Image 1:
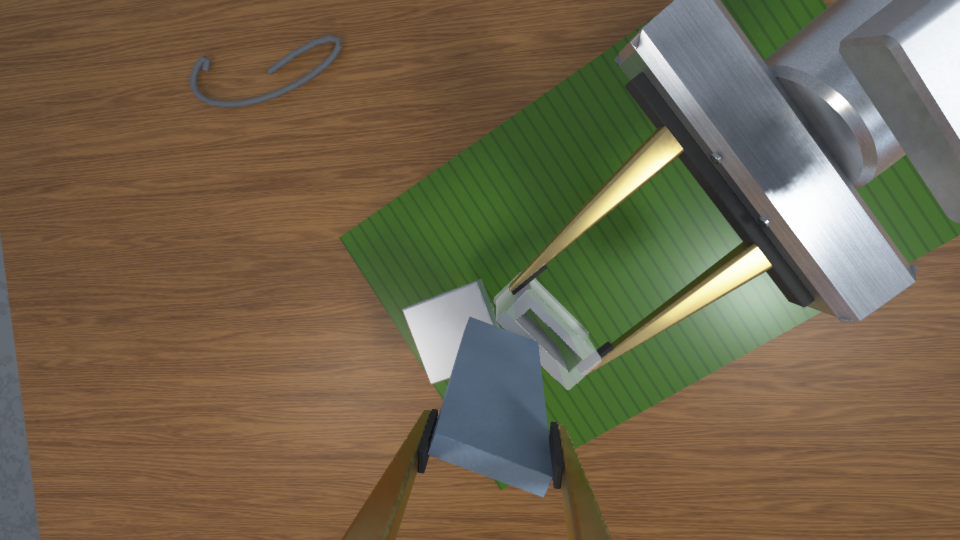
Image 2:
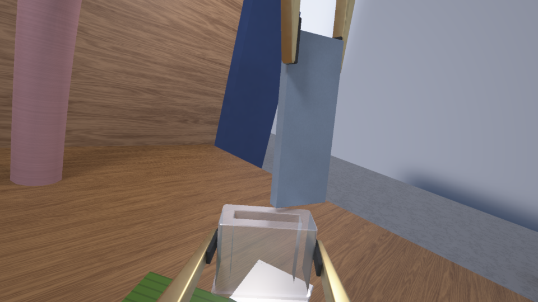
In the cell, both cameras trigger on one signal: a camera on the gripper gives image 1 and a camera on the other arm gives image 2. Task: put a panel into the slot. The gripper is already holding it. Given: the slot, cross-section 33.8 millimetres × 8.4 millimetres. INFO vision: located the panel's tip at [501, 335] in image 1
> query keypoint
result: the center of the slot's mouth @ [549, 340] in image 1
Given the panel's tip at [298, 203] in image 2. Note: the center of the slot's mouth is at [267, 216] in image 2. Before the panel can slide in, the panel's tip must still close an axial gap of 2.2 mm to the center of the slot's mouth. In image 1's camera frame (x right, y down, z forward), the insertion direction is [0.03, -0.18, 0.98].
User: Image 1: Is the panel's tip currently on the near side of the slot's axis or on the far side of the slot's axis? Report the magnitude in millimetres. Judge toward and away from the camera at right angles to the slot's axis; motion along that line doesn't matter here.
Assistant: near side, 7.1 mm
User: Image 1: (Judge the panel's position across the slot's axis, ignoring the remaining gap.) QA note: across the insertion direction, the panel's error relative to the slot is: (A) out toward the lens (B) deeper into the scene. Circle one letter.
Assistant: A
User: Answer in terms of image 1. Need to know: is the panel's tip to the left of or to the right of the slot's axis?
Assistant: left
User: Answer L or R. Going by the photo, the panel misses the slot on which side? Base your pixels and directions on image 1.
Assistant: L
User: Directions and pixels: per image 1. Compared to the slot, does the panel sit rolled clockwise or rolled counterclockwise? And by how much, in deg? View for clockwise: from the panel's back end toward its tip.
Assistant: counterclockwise, 24.5°
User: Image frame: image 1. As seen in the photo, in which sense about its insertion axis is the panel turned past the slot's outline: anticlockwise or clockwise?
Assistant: anticlockwise
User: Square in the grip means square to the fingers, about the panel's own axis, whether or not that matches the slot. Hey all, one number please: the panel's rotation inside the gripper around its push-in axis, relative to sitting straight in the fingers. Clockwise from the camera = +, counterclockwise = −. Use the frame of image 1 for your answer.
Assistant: 16.1°
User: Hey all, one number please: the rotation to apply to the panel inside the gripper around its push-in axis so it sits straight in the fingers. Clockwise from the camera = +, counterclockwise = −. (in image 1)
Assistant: -16.1°
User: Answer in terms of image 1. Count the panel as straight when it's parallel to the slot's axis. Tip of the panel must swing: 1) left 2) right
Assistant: 1
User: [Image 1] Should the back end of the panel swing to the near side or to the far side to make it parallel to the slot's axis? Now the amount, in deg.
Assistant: near side, 3.0°
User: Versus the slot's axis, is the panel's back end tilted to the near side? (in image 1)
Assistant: no
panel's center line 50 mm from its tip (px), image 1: [496, 391]
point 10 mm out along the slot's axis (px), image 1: [552, 348]
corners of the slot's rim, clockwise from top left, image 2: [235, 210], [299, 214], [302, 222], [233, 217]
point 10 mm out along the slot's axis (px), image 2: [269, 197]
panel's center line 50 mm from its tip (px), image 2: [307, 112]
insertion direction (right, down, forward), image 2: [-0.09, 0.97, 0.23]
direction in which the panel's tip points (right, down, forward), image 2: [-0.08, 0.98, 0.16]
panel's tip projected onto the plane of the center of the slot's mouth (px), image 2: [297, 206]
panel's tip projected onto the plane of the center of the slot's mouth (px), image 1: [501, 334]
